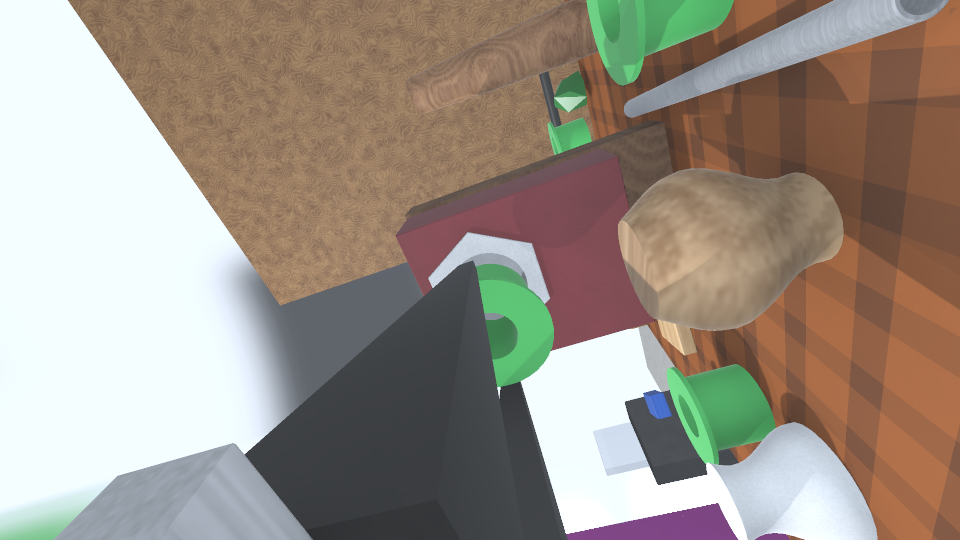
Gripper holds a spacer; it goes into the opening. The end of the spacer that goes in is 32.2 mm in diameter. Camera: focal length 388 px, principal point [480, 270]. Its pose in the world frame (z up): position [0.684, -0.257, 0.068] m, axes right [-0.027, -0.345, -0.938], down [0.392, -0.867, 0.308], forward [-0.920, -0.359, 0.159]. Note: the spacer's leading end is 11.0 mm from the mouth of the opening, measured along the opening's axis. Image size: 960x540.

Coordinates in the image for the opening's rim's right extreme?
[527, 289]

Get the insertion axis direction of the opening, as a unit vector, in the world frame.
[-1.00, 0.00, 0.00]

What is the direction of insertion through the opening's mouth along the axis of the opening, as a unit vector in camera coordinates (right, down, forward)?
[0.03, -0.39, 0.92]

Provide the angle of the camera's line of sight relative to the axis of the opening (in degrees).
26°

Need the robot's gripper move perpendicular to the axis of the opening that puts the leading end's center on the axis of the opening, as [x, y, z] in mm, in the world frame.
[0.0, -0.1, 0.6]

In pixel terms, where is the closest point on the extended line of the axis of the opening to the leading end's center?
[489, 300]

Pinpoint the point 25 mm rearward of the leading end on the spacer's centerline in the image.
[490, 333]

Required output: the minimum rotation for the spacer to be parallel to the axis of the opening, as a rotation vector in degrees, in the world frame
[0, 0, 0]

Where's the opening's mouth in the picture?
[489, 288]

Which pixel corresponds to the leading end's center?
[490, 300]

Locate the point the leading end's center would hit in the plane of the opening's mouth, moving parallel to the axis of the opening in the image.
[490, 288]

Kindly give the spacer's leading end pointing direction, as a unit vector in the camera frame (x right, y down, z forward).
[0.03, -0.39, 0.92]

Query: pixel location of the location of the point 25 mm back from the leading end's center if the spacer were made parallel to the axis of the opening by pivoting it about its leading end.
[490, 332]

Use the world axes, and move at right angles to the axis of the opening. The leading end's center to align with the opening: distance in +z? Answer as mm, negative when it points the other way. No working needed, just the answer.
1
